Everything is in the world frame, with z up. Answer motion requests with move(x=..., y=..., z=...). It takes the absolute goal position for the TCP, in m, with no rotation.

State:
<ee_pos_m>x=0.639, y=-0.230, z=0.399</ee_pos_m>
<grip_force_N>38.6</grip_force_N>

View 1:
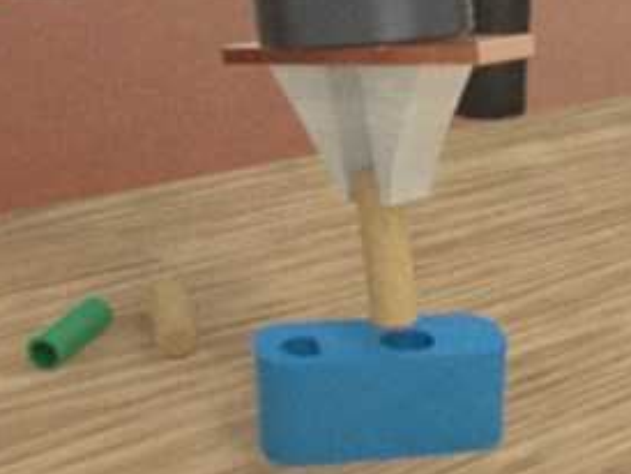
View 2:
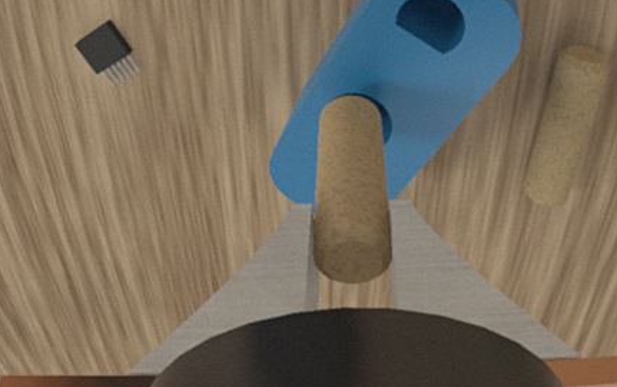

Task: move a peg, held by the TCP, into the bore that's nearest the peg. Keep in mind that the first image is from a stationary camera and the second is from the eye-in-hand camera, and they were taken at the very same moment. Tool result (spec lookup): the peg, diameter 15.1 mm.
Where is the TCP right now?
x=0.639, y=-0.230, z=0.399
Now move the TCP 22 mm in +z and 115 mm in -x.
move(x=0.524, y=-0.230, z=0.421)
